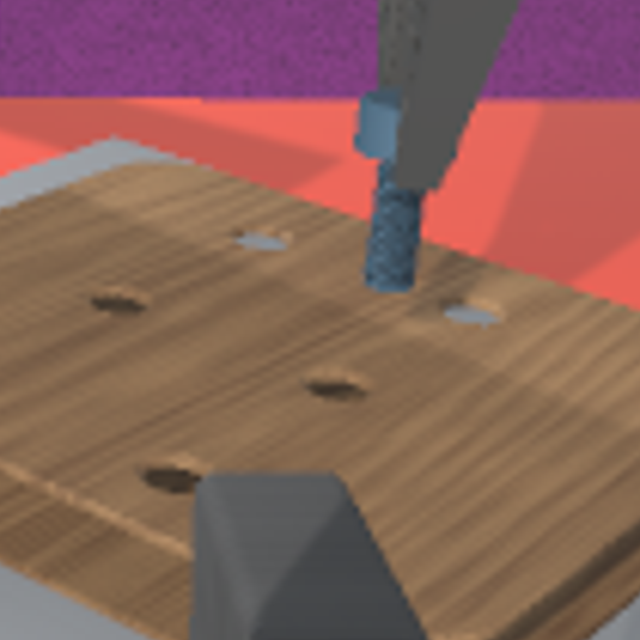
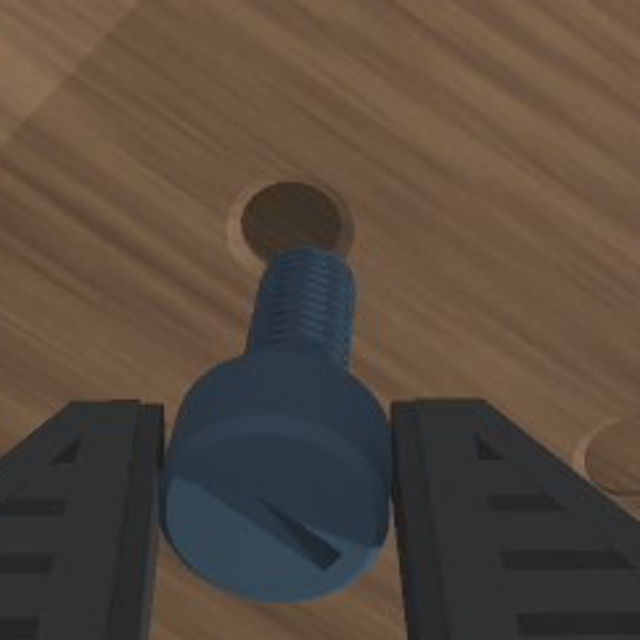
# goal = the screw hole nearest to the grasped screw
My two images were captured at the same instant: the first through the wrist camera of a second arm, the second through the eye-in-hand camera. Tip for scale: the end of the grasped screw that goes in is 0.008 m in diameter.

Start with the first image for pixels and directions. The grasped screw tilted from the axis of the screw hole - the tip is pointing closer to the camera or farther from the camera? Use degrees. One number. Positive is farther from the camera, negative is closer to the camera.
-4
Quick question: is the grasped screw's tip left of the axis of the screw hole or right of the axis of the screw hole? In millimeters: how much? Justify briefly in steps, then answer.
Tip at [387, 285], screw hole at [338, 384]
Gap along the axis ≈ 18.1 mm
Pushed straight in, it lands at [370, 392]
Its miss has a component of 33.7 px right
Scale that way ≈ 6.53 px/mm
Offset = 33.7 / 6.53 = 5.2 mm
So: 5.2 mm right
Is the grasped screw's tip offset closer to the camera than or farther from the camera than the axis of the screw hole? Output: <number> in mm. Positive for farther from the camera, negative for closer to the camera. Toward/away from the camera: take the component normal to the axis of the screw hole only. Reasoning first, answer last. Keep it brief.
The first image: tip at [387, 285], screw hole at [338, 384]
The second image: tip at [308, 284], screw hole at [290, 230]
Let g be the gap along the axis, d the offset away from the first image's camera, and s the offset to the right in the first image
s ≈ 5.2 mm
In the first image it looks 16.0 mm out along the axis: 0.91 g + 0.42 d = 16.0
In the second image it looks 1.7 mm across the axis (right is positive): -0.99 d + 0.12 s = 1.7
Solving: g = 18.1 mm, d = -1.1 mm
So: -1.1
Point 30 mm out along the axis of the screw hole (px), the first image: [365, 205]
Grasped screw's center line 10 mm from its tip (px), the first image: [396, 222]
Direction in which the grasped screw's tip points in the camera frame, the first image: [-0.05, 0.94, 0.35]
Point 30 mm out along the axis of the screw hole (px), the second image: [280, 420]
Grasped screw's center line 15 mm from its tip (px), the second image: [291, 392]
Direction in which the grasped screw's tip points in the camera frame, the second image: [0.09, -0.41, 0.91]
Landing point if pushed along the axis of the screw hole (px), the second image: [311, 183]
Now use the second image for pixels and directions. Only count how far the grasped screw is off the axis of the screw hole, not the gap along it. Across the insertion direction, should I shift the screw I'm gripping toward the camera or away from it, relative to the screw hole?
I should shift it away from the camera.
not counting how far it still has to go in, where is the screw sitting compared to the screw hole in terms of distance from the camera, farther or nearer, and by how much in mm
nearer, 5.0 mm
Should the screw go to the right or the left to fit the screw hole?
It should go to the left.
